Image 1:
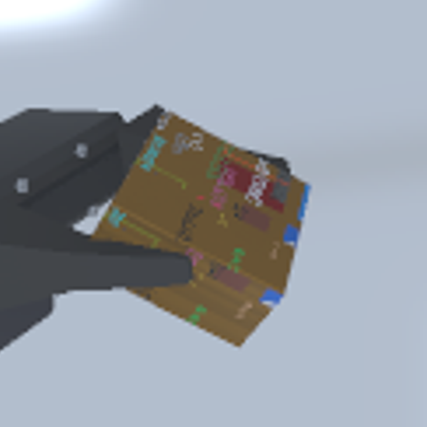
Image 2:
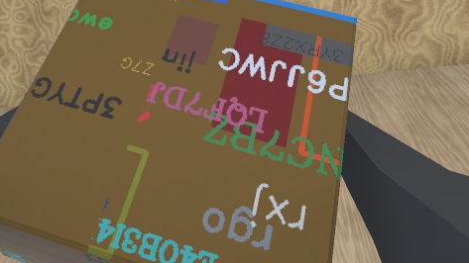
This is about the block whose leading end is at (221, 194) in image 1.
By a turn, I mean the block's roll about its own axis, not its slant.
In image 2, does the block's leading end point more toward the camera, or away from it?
away

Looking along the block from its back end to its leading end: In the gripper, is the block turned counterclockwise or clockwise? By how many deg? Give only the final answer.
clockwise, 17°

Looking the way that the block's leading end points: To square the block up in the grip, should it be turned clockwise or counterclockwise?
counterclockwise

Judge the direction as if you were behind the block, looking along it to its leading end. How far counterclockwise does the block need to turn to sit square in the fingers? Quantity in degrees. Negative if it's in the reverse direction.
17
